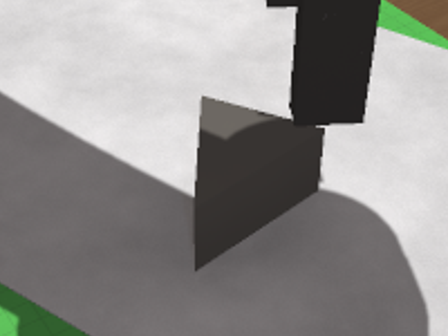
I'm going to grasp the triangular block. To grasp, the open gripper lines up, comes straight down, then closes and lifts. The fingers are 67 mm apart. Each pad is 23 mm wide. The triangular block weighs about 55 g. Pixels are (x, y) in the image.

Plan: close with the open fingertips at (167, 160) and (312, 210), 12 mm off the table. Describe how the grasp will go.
It's held firmly, and lifts cleanly.
